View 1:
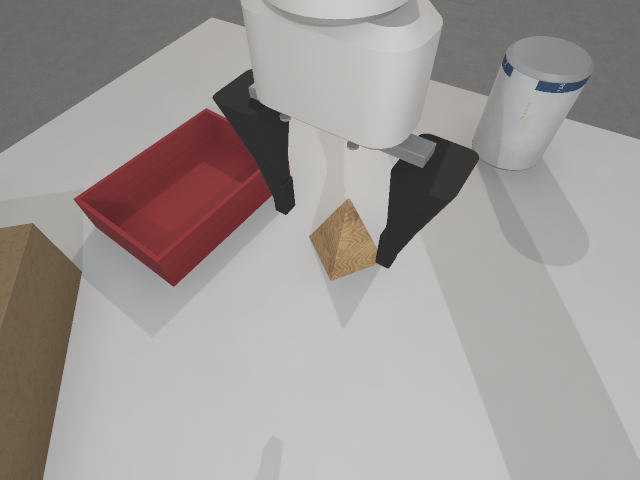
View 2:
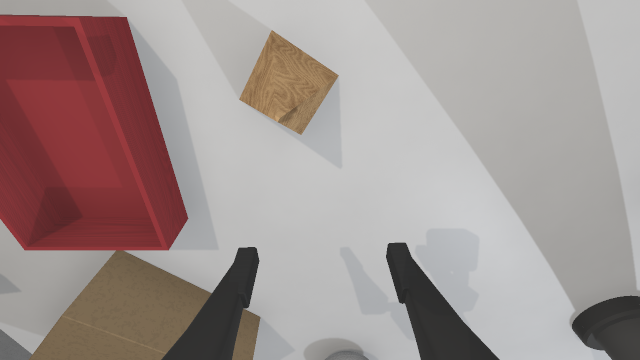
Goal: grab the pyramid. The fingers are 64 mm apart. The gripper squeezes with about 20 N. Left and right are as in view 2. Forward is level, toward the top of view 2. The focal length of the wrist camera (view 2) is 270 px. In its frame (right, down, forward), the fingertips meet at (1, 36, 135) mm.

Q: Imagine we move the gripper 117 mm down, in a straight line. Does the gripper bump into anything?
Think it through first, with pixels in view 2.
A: Path of the gripper's tip: (322, 252) to (319, 151)
Height above the table: 104 mm to -12 mm
After 105 mm, a finger hits the table at (269, 154).
Answer: Yes.

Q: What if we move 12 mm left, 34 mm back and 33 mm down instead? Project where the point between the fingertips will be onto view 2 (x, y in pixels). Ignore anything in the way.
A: (302, 250)

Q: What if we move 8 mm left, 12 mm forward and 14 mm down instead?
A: (306, 216)

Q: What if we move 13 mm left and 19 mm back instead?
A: (297, 278)
